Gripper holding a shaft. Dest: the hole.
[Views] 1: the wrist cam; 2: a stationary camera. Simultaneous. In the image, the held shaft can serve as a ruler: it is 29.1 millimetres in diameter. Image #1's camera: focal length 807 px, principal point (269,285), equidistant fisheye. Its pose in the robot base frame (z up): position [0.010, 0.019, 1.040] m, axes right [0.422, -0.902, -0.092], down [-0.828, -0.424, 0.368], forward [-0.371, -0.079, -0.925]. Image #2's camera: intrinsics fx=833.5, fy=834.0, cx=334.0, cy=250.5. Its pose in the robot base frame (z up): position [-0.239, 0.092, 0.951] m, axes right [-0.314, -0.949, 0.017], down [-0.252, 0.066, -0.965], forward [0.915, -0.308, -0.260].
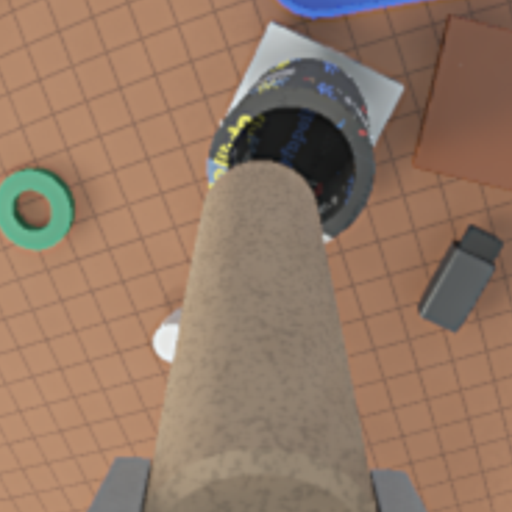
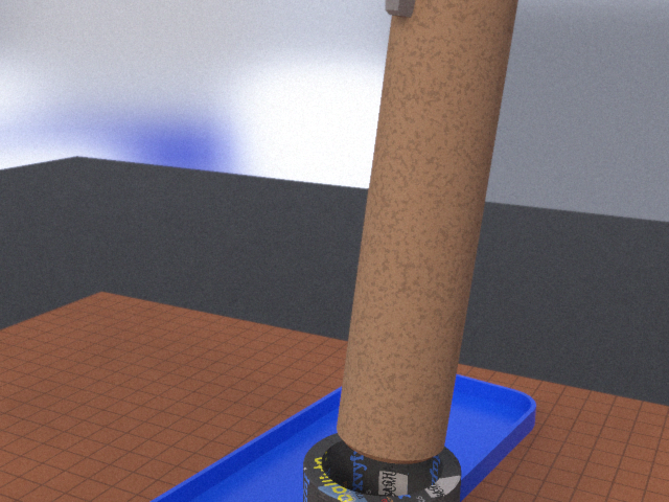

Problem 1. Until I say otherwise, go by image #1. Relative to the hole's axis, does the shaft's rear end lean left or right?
Right
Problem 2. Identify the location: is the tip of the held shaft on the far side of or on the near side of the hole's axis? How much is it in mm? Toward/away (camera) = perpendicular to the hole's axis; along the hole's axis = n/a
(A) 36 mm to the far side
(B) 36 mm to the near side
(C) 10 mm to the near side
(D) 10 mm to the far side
D
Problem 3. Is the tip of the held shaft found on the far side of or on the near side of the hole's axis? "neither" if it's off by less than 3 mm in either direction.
Far side
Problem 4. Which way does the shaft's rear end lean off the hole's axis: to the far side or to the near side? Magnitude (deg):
1° to the far side
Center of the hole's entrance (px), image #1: (290,169)
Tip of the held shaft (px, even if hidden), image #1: (260,213)
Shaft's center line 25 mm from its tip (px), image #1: (260,249)
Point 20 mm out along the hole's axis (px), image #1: (285,188)
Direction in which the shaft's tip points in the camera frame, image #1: [-0.01, -0.41, 0.91]
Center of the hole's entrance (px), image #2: (382,463)
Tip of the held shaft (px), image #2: (389,441)
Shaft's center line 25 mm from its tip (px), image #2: (402,353)
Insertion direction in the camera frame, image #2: [-0.02, 0.97, 0.26]
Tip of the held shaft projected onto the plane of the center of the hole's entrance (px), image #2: (387,483)
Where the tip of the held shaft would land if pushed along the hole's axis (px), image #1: (265,200)
